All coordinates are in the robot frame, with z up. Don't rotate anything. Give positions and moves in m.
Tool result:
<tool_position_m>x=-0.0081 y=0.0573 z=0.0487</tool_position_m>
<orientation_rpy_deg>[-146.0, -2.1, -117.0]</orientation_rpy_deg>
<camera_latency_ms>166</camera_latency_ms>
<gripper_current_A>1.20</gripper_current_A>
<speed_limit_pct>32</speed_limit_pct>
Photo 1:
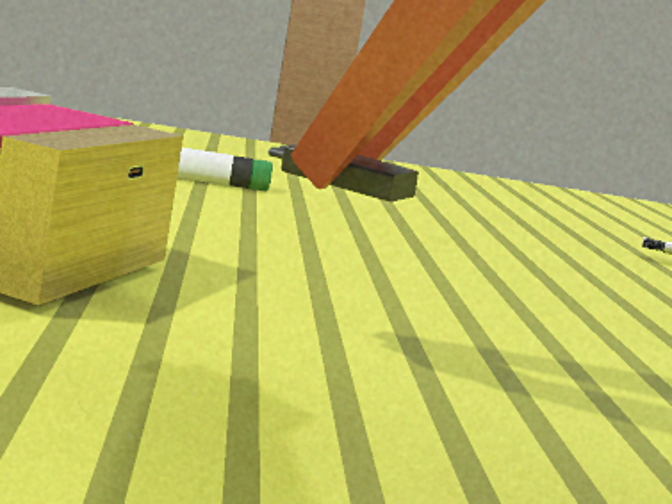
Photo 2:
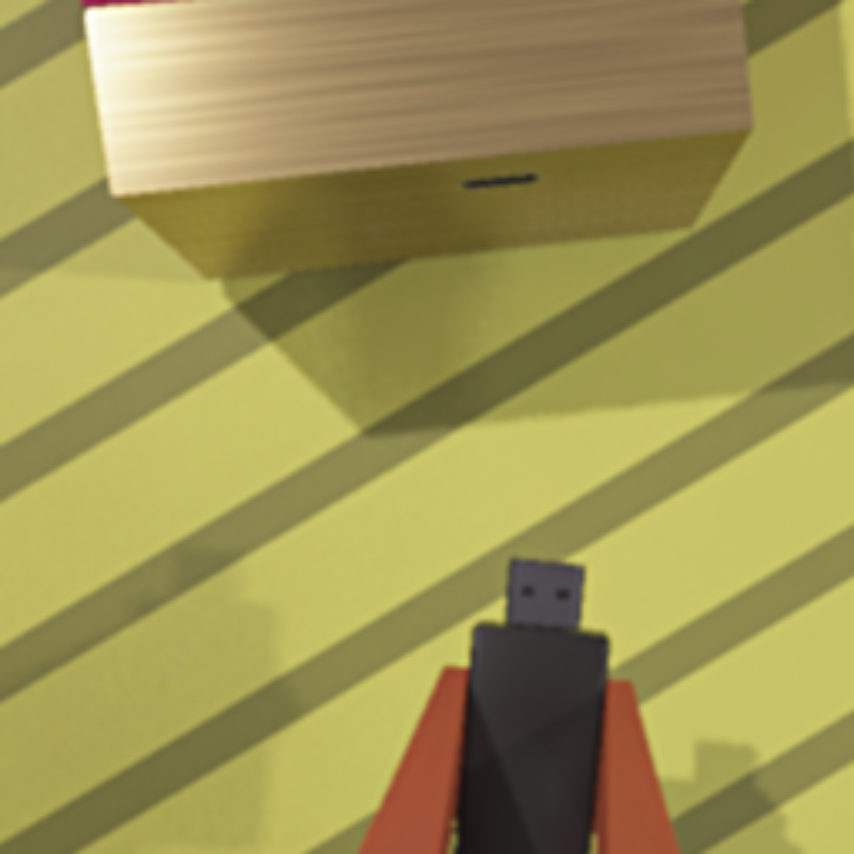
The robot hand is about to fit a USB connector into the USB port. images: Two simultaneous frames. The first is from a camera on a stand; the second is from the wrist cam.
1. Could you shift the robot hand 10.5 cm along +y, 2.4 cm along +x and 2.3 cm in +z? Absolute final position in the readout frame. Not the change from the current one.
x=0.0159 y=0.1623 z=0.0717
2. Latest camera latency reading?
166 ms
